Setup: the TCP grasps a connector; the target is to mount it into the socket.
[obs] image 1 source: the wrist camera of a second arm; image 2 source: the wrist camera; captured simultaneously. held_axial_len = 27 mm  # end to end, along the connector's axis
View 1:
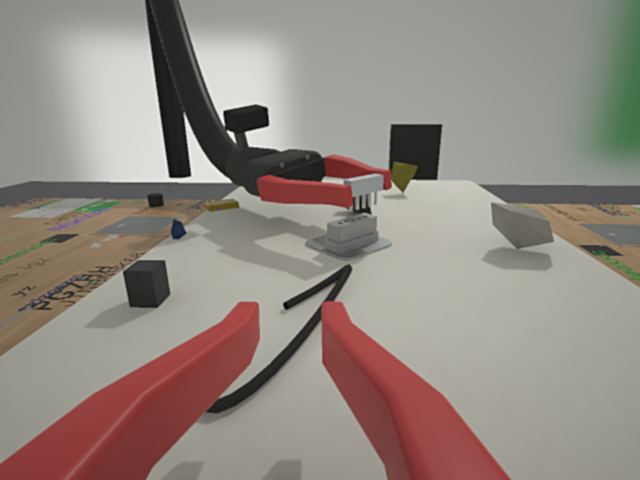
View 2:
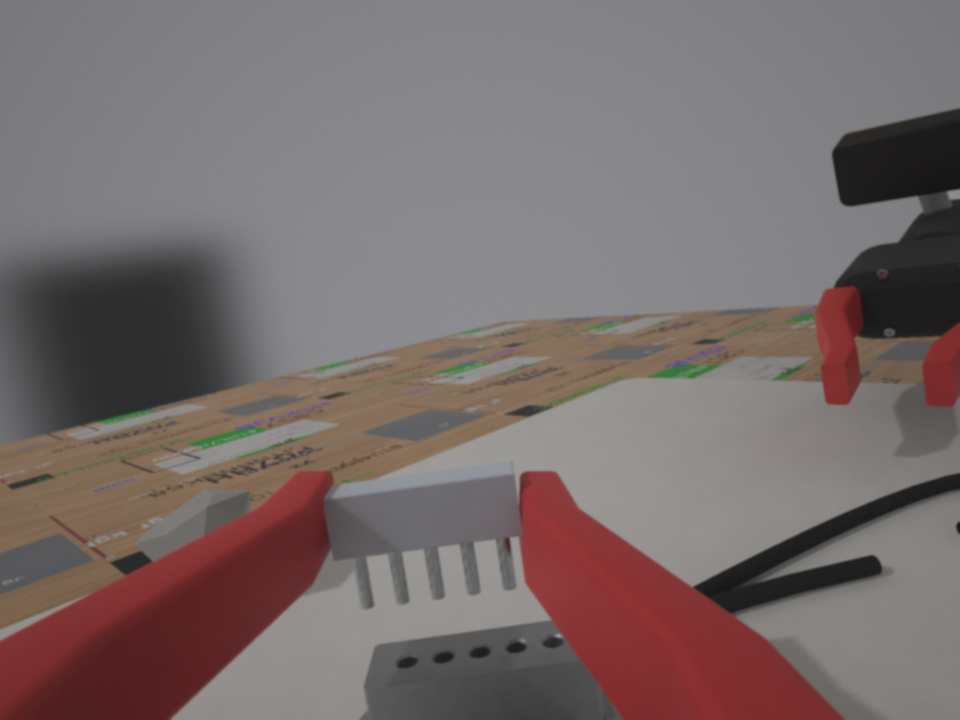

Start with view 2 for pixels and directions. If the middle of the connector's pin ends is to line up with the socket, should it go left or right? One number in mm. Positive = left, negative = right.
-7.0
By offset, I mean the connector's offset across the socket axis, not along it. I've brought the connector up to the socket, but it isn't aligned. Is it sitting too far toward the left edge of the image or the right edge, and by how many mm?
The left edge, 7.0 mm
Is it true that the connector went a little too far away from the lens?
Yes
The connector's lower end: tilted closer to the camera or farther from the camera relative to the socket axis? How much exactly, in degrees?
0°
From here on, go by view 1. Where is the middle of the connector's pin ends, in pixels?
(363, 207)
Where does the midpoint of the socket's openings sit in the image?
(352, 219)
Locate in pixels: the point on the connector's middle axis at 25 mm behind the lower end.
(364, 179)
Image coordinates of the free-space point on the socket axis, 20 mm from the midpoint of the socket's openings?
(353, 197)
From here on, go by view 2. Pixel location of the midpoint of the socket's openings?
(479, 650)
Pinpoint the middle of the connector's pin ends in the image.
(438, 596)
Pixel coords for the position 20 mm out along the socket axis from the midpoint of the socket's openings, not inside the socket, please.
(466, 564)
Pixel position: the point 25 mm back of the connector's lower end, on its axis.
(421, 489)
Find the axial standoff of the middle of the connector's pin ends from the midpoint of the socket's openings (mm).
10.9 mm
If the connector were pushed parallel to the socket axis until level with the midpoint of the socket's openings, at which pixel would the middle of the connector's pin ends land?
(446, 641)
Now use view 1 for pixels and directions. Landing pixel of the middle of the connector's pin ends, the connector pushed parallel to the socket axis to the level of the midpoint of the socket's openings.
(363, 219)
